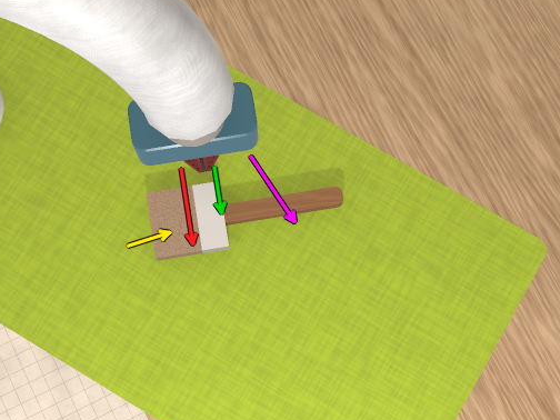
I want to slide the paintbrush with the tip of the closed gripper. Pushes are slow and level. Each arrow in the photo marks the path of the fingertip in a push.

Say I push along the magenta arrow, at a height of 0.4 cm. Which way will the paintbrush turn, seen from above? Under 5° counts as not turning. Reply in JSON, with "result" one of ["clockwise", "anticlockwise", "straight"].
{"result": "clockwise"}
